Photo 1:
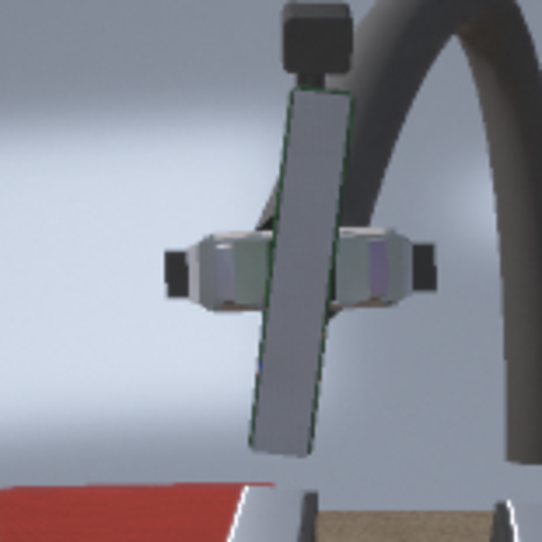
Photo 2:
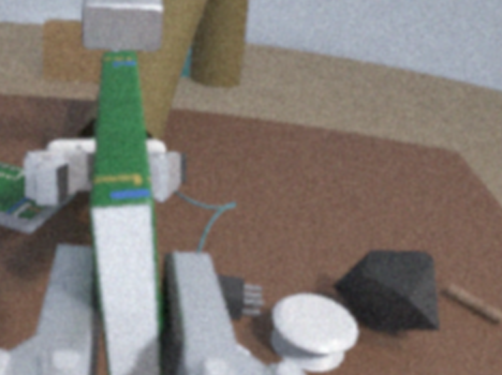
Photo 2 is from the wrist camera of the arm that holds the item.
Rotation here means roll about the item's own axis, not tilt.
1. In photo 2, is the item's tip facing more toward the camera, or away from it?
away
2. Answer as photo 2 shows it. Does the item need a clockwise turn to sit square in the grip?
yes
